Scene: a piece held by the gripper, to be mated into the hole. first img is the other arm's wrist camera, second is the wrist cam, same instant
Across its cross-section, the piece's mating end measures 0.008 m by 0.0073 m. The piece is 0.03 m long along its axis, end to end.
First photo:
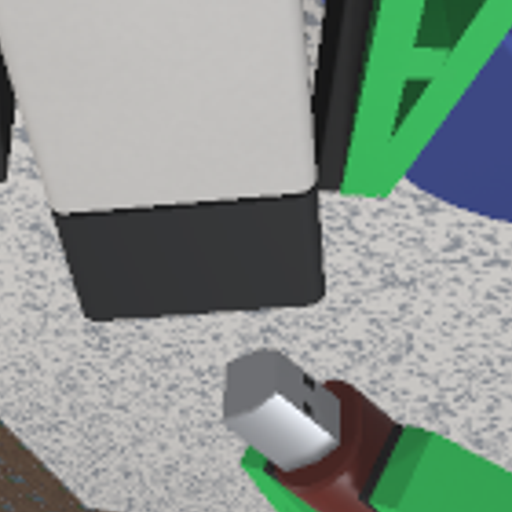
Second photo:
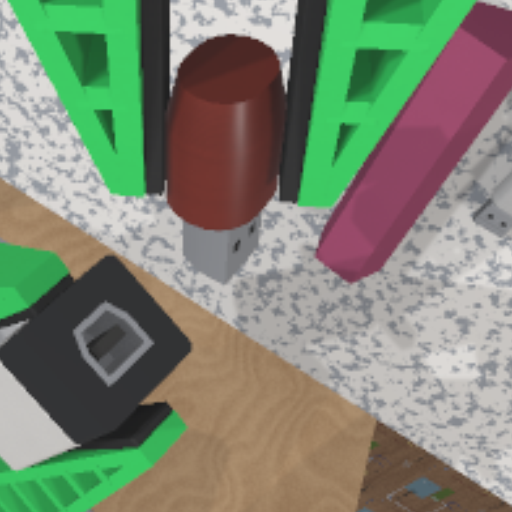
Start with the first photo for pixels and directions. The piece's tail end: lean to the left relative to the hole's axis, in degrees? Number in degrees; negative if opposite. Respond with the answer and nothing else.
-31
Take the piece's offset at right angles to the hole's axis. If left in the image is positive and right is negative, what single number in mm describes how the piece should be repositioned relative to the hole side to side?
+1.8 mm
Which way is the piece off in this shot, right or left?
It's off to the right.
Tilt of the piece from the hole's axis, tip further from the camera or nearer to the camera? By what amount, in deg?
further, 7°
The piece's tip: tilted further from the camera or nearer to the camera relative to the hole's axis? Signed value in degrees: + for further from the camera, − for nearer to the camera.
7
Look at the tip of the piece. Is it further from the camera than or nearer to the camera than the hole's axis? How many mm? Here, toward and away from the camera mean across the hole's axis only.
further, 4.2 mm
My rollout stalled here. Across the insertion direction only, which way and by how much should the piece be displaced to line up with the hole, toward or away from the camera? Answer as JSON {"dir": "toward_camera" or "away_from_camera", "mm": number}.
{"dir": "toward_camera", "mm": 4.2}
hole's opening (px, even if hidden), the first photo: (202, 219)
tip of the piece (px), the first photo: (249, 380)
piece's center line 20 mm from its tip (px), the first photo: (355, 465)
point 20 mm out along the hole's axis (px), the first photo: (227, 354)
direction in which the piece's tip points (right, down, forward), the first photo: [-0.65, -0.52, -0.55]
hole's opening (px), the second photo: (110, 340)
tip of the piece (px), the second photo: (218, 254)
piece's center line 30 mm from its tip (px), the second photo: (229, 70)
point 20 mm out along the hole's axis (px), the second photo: (166, 304)
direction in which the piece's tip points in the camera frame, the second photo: [-0.02, 0.62, 0.79]
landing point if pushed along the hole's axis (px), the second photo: (123, 316)
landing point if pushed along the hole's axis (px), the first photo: (216, 181)
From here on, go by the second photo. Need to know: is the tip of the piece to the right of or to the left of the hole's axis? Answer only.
right
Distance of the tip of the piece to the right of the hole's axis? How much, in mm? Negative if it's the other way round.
2.1
